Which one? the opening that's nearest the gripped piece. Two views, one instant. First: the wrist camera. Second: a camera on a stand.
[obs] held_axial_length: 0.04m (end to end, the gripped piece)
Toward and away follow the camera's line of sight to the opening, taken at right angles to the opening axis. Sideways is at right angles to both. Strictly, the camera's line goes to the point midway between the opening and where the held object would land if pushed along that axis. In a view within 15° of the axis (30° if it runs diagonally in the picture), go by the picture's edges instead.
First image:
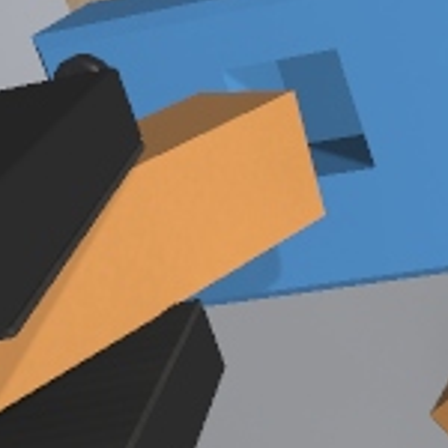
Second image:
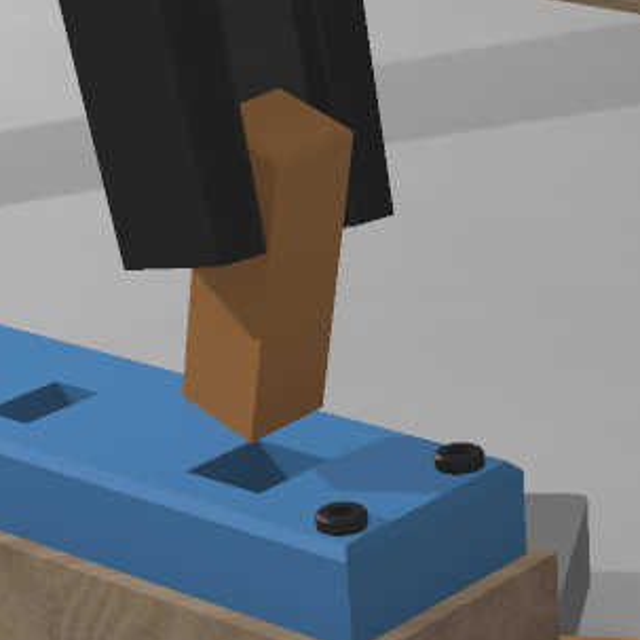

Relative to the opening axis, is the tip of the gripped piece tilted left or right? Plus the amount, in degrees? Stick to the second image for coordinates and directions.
left, 8.3 degrees
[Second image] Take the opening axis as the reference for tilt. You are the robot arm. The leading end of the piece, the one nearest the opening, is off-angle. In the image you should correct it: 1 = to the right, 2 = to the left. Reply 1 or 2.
1
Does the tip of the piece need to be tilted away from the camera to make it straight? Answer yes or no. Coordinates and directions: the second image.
no
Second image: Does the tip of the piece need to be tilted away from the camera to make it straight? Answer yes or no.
no
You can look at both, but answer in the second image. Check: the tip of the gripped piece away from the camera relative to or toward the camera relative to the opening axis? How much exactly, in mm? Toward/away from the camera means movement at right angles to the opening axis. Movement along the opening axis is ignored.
0.0 mm
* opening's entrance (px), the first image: [298, 119]
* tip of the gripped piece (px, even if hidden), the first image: [265, 151]
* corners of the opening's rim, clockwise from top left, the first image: [221, 70], [336, 48], [375, 167], [262, 186]
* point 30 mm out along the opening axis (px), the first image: [153, 258]
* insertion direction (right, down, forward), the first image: [0.21, -0.38, 0.90]
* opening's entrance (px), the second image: [257, 465]
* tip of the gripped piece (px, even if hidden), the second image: [252, 405]
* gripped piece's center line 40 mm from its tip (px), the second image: [278, 121]
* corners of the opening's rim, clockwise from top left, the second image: [185, 471], [256, 438], [329, 459], [259, 493]
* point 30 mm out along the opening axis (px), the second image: [237, 234]
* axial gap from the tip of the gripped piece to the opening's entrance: 8.0 mm
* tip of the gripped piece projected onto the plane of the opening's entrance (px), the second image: [257, 465]
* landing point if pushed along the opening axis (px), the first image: [298, 119]
